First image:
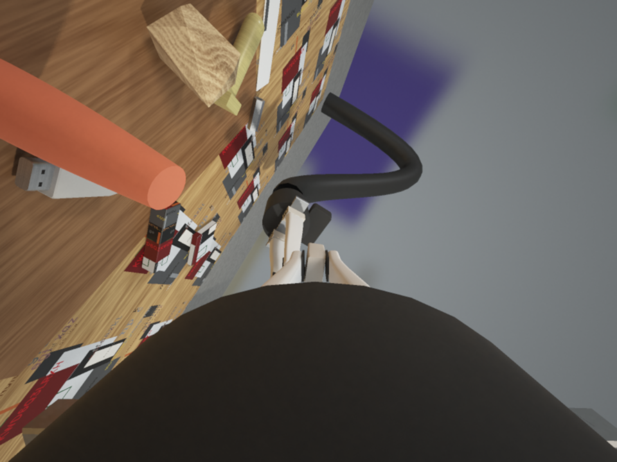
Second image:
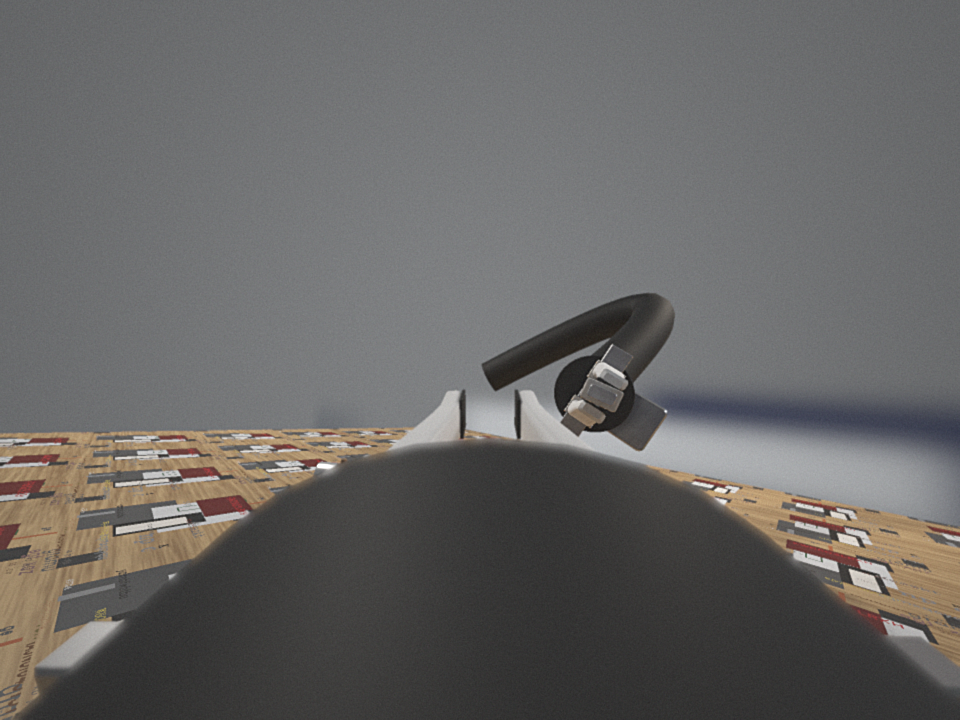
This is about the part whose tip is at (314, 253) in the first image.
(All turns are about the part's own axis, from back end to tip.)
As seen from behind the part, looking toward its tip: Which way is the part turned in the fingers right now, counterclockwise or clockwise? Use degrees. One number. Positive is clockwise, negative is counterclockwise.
8
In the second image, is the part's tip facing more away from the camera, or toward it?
toward
